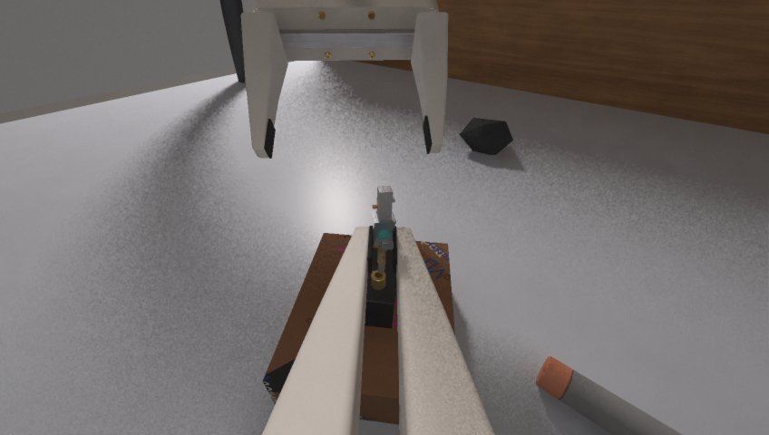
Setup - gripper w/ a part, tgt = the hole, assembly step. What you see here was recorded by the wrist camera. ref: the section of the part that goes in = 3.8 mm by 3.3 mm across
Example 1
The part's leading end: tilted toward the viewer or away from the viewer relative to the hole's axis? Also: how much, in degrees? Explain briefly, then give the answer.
Leading end at x=381, y=271
30 mm back along its center line: x=383, y=222
If it were straight, that would be at x=381, y=227
The difference has a component of 5.4 px away from the viewer
At about 1.39 px/mm, that's 5.4 / 1.39 = 3.9 mm
Its top leans asin(3.9 / 30) = 7° that way, so its leading end points toward the viewer
So: Toward, 7°
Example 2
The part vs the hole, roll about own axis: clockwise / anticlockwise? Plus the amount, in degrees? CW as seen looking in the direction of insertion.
Unclear from this view: probably between 16° clockwise and 26° anticlockwise. A closer look or another angle would help.
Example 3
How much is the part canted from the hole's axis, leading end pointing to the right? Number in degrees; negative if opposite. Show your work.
Leading end at x=381, y=271
30 mm back along its center line: x=383, y=222
If it were straight, that would be at x=381, y=227
The difference has a component of 1.7 px to the right
At about 2.17 px/mm, that's 1.7 / 2.17 = 0.8 mm
Its top leans asin(0.8 / 30) = 2° that way, so its leading end points to the left
So: -2
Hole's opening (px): x=378, y=274
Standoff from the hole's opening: 2.2 mm
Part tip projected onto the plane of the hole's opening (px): x=381, y=274
